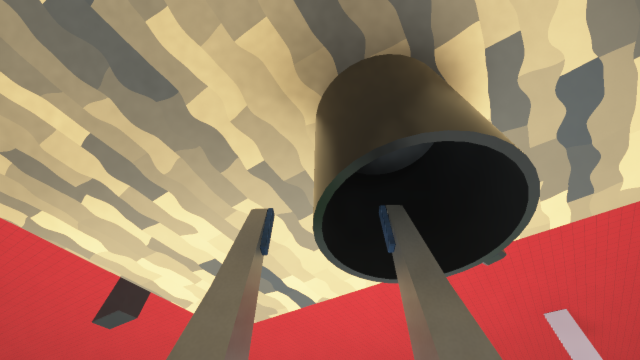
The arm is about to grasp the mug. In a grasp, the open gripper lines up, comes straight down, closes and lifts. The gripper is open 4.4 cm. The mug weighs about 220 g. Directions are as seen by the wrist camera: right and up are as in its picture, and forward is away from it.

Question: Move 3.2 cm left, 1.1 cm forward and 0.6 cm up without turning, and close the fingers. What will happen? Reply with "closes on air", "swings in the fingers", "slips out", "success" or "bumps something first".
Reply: bumps something first

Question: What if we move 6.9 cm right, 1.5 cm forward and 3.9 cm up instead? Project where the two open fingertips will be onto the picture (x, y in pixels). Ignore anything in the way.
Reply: (423, 125) and (516, 122)

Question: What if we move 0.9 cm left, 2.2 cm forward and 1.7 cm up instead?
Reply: (263, 173) and (350, 170)
